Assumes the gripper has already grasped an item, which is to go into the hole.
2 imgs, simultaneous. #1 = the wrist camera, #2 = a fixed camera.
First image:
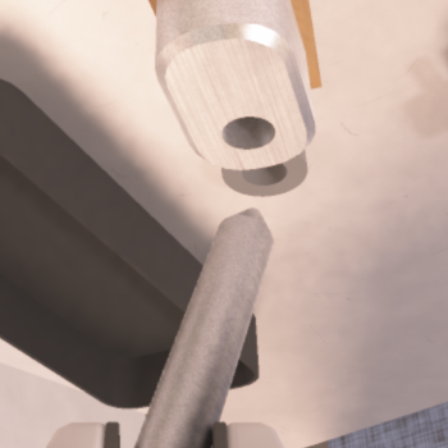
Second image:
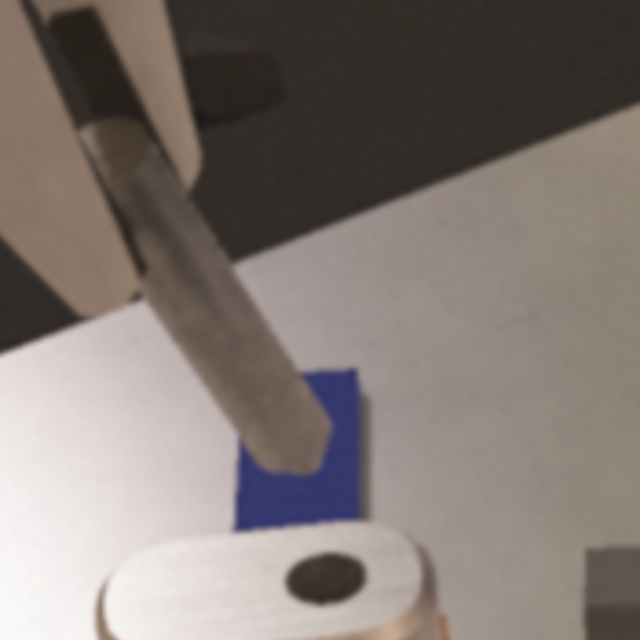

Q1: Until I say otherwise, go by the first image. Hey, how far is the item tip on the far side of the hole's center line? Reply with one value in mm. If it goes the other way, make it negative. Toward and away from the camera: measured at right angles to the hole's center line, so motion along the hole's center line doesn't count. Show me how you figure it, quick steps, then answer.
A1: The first image: leading end at (253, 212), hole at (248, 133)
The second image: leading end at (309, 465), hole at (326, 578)
Let g be the gap along the axis, d the offset away from the first image's camera, and s the offset to the right in the first image
s ≈ 0.0 mm
In the first image it looks 13.8 mm out along the axis: 0.79 g + 0.61 d = 13.8
In the second image it looks -0.2 mm across the axis (right is positive): 0.98 d + 0.21 s = -0.2
Solving: g = 17.6 mm, d = -0.2 mm
So: -0.2

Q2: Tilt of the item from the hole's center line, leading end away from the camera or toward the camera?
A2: Away
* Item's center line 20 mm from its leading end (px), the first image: (223, 300)
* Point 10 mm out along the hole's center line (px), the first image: (251, 177)
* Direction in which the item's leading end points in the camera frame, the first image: [0.30, -0.54, 0.79]
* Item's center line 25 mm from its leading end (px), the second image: (225, 338)
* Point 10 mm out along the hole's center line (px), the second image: (318, 515)
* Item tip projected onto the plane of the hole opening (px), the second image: (324, 578)
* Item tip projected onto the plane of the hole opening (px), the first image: (248, 132)

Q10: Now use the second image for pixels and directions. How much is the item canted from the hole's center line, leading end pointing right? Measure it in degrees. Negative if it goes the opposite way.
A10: 17

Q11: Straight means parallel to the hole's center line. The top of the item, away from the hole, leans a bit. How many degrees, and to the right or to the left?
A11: 17° to the left
